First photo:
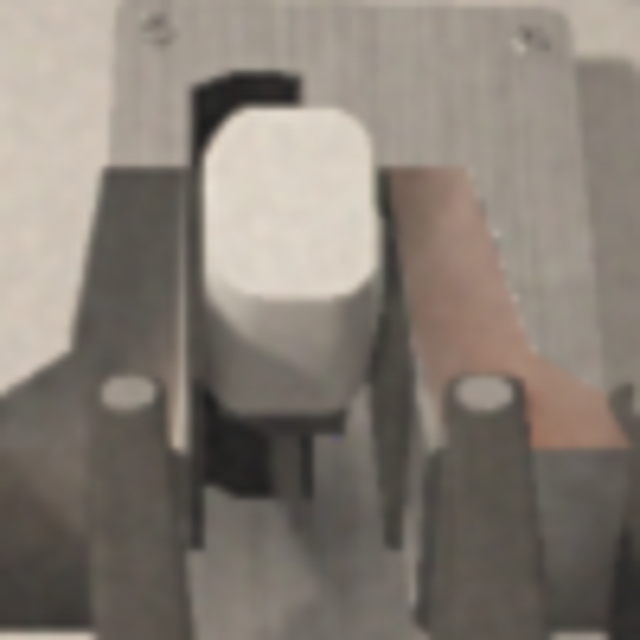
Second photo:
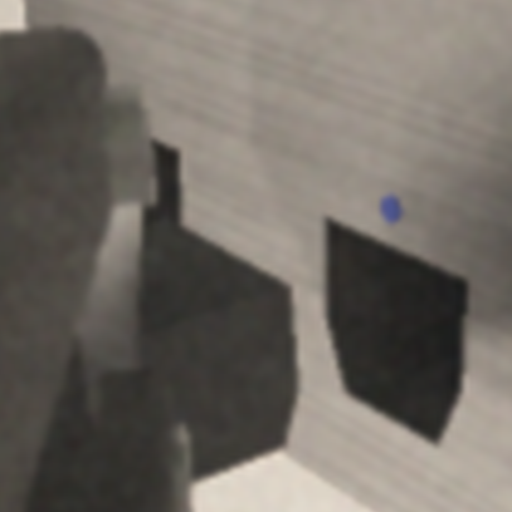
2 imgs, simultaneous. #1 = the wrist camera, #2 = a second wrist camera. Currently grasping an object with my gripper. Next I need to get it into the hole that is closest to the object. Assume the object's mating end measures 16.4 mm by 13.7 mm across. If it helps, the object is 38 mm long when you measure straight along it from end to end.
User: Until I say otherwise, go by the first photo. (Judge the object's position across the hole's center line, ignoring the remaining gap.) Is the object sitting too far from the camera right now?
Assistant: Yes
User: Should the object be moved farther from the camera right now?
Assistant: No
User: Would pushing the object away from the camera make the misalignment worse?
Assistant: Yes
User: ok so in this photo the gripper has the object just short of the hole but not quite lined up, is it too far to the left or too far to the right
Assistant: too far to the right
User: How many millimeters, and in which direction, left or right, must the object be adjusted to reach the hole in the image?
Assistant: 1 mm, left
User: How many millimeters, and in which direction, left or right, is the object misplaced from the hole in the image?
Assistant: 1 mm, right
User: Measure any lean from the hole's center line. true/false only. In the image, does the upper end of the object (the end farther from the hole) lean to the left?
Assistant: true
